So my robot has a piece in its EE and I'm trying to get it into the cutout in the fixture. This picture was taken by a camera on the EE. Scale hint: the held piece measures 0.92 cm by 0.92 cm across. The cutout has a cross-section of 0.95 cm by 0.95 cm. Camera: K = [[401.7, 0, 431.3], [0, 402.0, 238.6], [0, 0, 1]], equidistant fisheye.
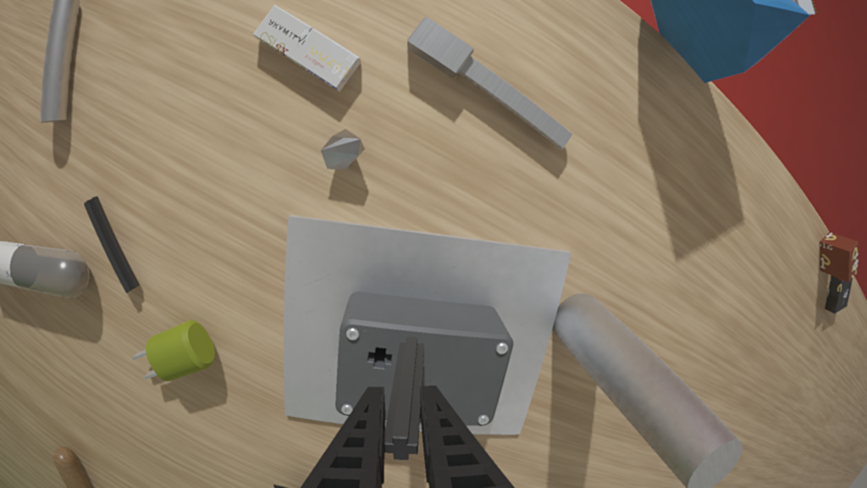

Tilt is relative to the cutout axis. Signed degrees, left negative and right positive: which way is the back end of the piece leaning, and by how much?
-5°
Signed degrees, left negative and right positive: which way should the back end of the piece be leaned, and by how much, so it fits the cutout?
+5°
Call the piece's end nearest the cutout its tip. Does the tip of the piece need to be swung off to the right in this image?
No.
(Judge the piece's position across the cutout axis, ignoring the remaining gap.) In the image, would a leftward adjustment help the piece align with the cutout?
Yes
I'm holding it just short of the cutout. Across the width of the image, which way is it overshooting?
To the right.
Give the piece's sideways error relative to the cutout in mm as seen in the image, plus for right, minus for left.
+12.5 mm
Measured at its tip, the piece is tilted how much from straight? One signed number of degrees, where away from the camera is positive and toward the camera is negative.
-3°
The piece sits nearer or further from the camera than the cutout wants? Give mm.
Nearer, 9.8 mm.
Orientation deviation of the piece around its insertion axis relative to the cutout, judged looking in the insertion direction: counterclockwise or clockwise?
counterclockwise
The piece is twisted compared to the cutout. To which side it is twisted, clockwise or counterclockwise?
Counterclockwise
